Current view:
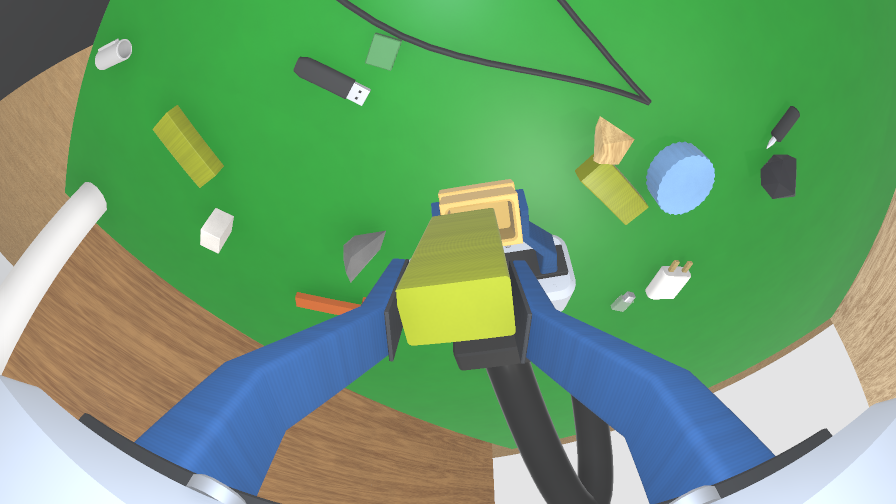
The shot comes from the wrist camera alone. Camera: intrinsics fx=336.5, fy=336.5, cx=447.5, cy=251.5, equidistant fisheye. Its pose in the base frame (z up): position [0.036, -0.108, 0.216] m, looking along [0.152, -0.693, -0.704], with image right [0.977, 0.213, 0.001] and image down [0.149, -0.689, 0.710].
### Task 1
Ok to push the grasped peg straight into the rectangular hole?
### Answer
No. Move the grasped peg 7.4 mm right and 0.9 mm towards the camera. Then push it straight in.
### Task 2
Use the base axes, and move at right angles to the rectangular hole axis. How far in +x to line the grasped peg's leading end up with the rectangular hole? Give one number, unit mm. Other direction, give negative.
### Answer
6.7
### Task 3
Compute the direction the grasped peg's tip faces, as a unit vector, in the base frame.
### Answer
[0.17, -0.40, -0.90]
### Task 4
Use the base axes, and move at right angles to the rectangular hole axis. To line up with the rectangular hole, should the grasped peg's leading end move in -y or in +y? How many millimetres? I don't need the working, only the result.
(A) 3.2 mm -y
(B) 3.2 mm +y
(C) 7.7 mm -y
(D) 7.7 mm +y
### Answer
B
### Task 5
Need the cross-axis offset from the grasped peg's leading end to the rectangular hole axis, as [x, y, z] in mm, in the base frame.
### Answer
[6.7, 3.2, -0.4]
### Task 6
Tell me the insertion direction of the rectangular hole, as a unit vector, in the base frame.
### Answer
[0.14, -0.40, -0.91]
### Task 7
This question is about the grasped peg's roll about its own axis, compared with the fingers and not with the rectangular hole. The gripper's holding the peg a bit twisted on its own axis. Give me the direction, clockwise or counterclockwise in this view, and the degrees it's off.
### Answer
Counterclockwise, 10°
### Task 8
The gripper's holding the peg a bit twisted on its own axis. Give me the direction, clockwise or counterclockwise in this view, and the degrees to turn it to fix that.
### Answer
Clockwise, 10°
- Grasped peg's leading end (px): [465, 230]
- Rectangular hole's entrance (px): [482, 224]
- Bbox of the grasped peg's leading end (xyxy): [430, 207, 499, 251]
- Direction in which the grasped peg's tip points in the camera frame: [0.08, -0.34, 0.94]
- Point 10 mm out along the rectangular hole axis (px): [483, 231]
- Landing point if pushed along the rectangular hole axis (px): [465, 228]
